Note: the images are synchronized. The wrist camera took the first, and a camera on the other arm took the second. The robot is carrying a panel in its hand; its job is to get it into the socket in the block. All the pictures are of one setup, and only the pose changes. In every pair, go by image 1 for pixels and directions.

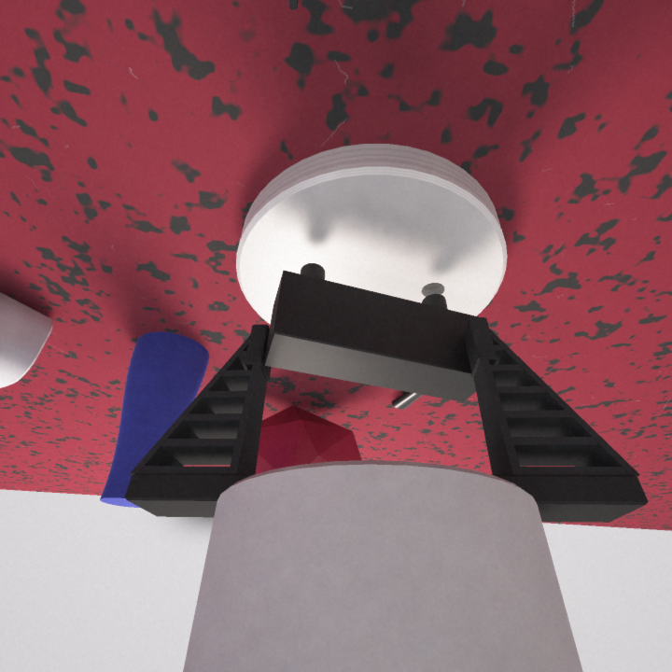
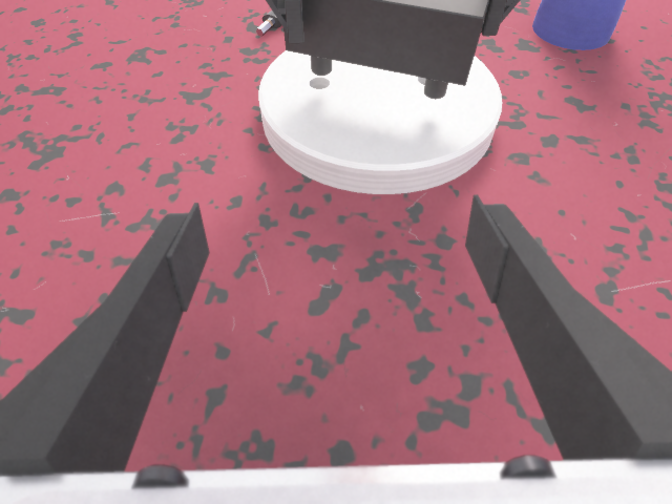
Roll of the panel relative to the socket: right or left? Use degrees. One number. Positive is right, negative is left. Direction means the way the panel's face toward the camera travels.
22
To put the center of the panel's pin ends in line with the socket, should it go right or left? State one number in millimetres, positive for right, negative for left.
-1
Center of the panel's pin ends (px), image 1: (375, 286)

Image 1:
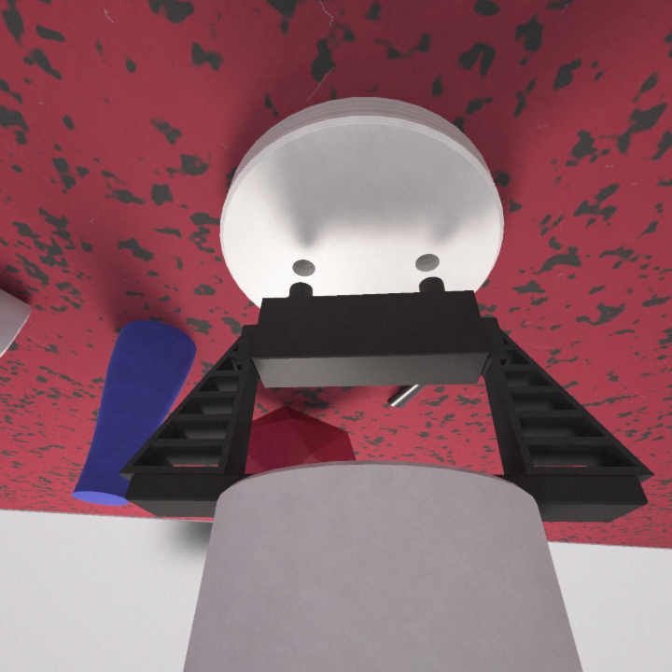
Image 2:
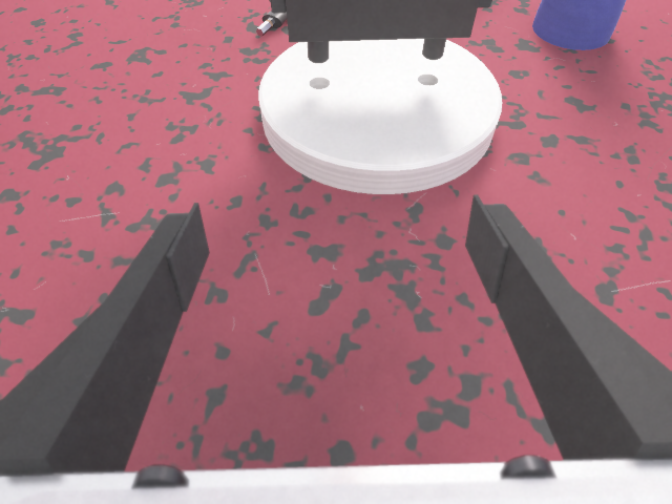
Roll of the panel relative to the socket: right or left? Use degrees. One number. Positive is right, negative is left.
0
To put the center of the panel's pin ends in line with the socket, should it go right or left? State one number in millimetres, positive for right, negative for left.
0
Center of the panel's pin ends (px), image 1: (365, 286)

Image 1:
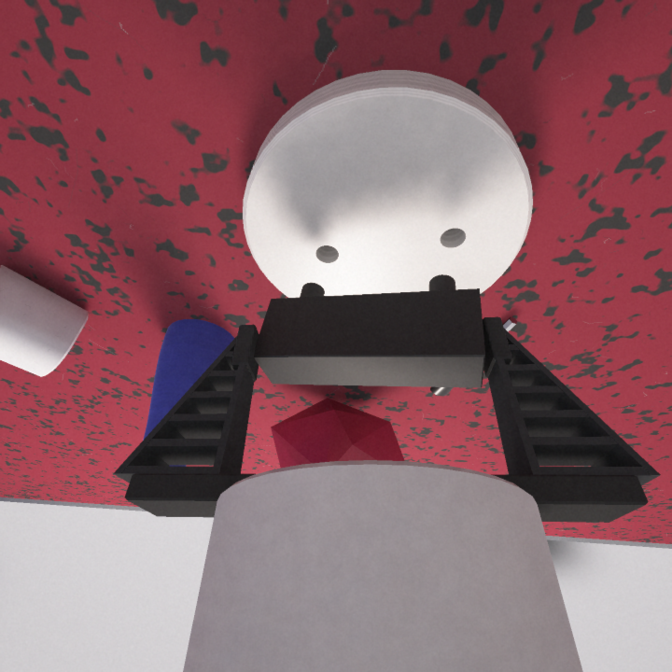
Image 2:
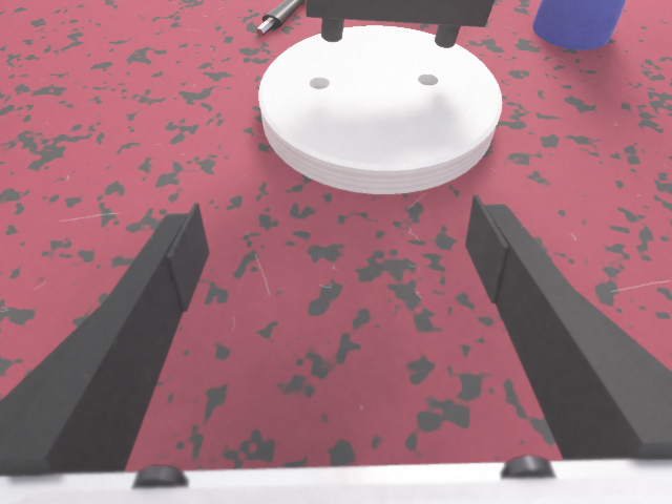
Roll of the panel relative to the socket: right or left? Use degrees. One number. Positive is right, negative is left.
-1
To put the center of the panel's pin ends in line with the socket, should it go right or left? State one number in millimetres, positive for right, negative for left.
5
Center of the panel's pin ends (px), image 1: (374, 286)

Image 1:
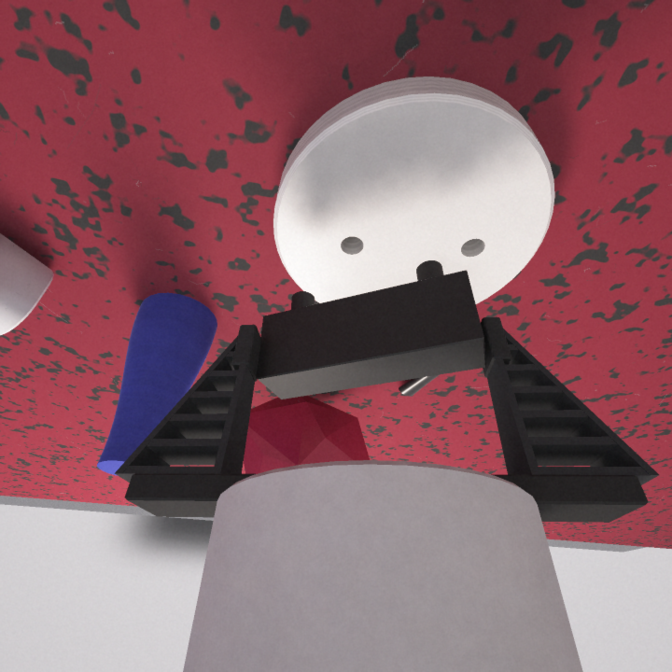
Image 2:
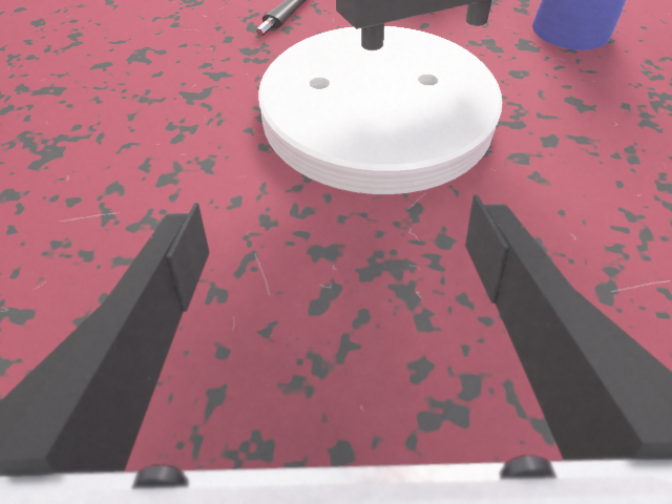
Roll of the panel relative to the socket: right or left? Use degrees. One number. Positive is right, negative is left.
-20
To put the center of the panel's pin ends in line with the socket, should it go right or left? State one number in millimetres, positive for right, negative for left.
19
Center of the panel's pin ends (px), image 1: (363, 283)

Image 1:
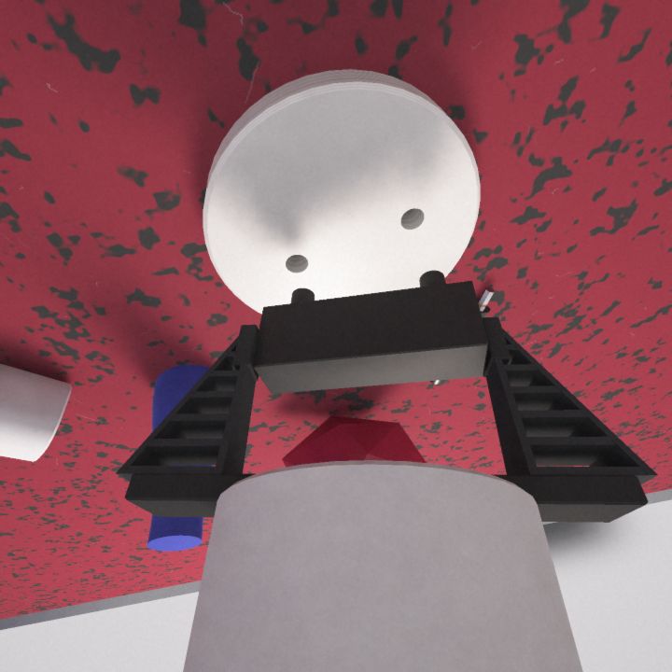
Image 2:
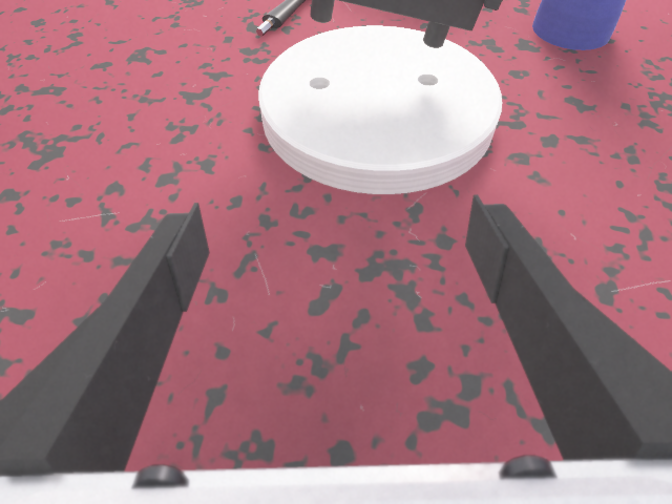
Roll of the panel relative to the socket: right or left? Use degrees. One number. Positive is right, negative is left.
7
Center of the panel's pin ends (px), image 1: (365, 286)

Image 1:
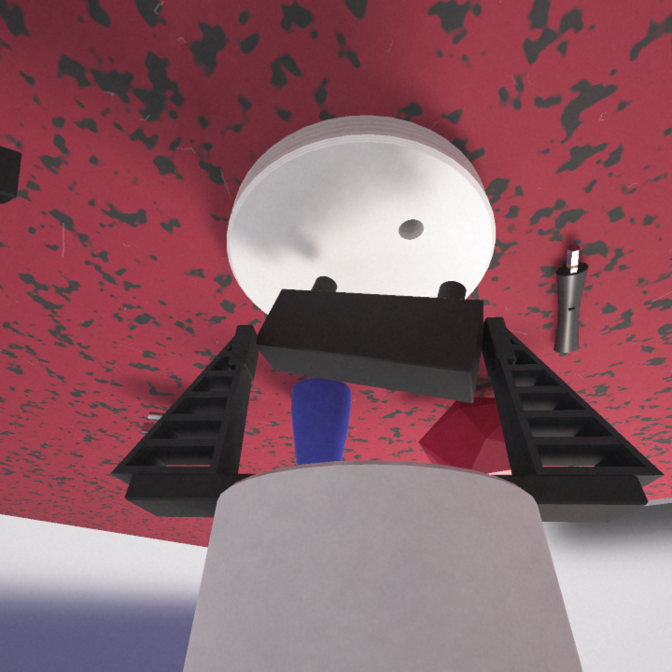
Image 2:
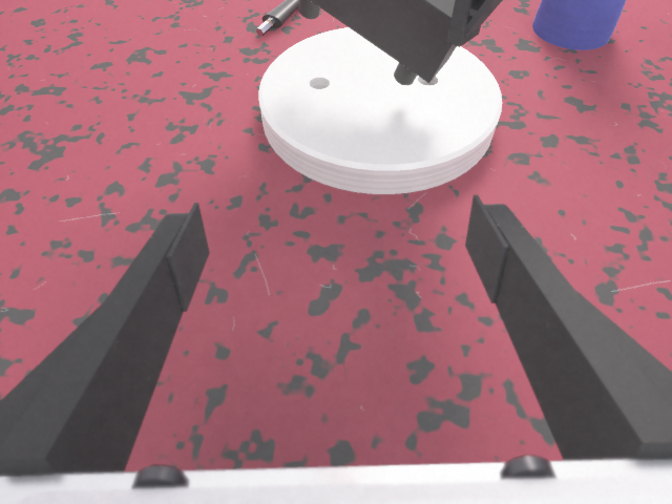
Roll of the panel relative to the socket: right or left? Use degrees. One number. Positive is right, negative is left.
34
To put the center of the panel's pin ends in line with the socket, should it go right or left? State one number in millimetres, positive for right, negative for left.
-6
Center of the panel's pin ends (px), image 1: (385, 285)
